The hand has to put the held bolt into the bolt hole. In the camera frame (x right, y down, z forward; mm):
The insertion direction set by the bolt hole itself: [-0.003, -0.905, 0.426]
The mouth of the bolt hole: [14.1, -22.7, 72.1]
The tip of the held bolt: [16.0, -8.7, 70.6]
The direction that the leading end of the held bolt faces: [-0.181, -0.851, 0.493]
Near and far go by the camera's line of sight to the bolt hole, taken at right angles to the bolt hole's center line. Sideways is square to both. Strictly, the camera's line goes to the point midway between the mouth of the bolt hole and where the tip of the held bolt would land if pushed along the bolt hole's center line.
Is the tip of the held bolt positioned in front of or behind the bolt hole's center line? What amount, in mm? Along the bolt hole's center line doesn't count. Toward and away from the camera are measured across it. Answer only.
5.0 mm behind

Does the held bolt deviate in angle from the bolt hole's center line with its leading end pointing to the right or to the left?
Left

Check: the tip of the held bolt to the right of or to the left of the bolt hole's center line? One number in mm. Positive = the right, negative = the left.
+0.7

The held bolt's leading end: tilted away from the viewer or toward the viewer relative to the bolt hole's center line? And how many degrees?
2 degrees away
